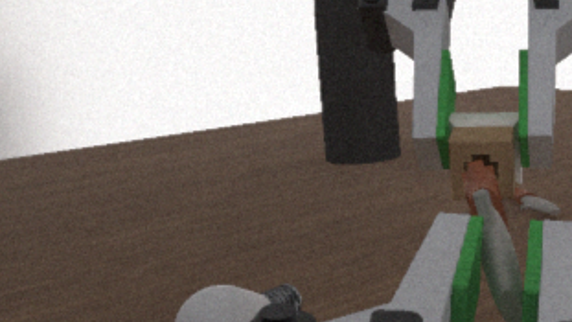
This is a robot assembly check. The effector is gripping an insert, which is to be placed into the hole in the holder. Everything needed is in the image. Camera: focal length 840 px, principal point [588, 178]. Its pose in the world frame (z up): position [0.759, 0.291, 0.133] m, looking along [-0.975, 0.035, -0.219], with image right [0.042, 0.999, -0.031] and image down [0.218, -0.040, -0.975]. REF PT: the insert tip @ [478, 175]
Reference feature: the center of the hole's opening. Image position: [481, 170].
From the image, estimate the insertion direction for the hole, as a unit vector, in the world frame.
[-0.99, 0.00, 0.11]
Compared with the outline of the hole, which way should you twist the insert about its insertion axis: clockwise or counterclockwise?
Twist it clockwise.
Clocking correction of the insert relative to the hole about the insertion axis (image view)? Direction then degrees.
CW 12 deg
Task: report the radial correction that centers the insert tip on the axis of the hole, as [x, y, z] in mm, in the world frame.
[-0.1, 0.0, -1.3]
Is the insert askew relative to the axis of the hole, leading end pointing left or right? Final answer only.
left
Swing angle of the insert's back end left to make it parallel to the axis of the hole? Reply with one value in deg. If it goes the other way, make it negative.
9
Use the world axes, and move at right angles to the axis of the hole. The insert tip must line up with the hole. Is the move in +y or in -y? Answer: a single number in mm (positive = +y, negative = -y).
0.0
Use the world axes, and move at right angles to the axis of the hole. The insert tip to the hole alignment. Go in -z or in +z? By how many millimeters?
-z, 1.3 mm
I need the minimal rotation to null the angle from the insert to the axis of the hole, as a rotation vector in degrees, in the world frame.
[-1, -1, -9]
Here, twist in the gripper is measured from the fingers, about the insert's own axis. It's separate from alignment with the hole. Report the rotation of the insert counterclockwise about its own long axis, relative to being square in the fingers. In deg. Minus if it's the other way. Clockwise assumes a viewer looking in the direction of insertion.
18
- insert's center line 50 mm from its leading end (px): [499, 259]
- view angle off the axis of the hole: 19°
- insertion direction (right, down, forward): [-0.05, -0.32, 0.95]
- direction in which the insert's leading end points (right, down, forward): [-0.20, -0.32, 0.93]
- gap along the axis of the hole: 7.7 mm
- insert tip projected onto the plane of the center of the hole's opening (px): [481, 165]
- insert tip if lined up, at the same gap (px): [478, 180]
